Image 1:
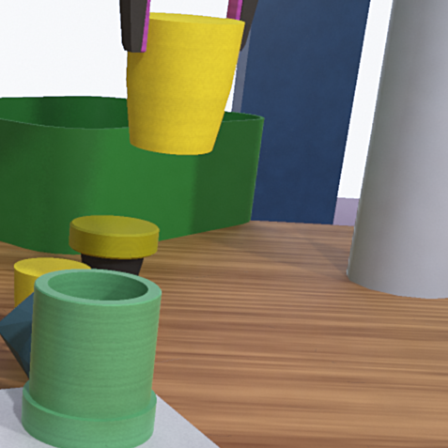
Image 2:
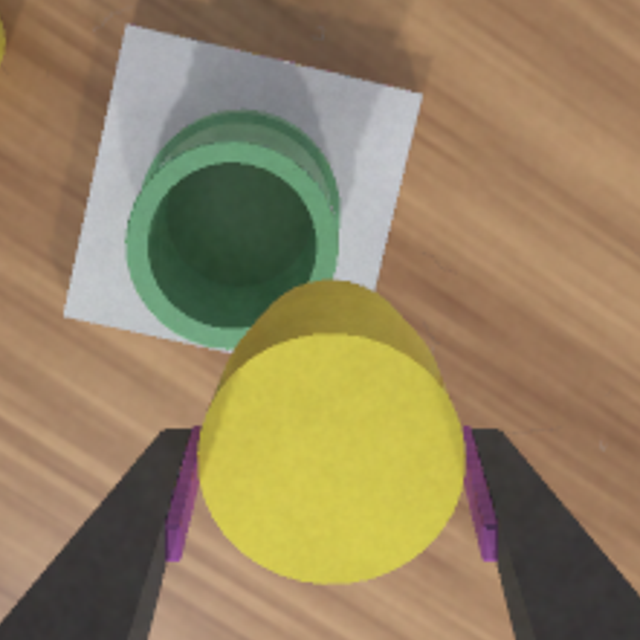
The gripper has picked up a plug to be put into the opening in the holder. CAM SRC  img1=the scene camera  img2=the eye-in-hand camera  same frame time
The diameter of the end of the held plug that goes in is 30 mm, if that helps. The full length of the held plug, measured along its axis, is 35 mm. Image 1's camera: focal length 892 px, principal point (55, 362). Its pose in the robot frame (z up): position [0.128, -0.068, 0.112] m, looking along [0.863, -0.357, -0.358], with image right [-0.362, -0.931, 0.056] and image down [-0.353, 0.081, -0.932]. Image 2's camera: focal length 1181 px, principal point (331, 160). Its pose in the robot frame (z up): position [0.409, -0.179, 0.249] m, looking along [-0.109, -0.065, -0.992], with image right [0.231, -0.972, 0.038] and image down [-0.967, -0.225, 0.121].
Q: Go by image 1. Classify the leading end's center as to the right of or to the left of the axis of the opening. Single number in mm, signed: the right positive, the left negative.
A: 18
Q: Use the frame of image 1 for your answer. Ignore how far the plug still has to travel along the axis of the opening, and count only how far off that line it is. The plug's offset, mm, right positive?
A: 18 mm
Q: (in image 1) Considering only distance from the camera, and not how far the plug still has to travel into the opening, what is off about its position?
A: It is too far from the camera
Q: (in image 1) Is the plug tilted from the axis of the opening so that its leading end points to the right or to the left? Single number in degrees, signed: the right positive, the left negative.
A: -1
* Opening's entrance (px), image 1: (97, 285)
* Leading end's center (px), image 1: (170, 145)
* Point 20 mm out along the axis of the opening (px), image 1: (102, 220)
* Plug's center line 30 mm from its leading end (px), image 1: (184, 36)
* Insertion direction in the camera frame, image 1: [-0.06, 0.93, 0.36]
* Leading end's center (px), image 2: (331, 357)
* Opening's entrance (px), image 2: (232, 246)
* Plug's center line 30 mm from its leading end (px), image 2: (331, 444)
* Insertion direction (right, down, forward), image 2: [-0.04, -0.12, 0.99]
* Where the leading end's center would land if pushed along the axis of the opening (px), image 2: (322, 290)
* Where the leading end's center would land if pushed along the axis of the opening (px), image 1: (156, 286)
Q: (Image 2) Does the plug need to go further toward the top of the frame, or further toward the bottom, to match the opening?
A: Further toward the top
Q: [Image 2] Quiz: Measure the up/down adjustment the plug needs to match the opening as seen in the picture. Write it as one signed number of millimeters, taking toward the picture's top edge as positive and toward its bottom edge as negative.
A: +8 mm
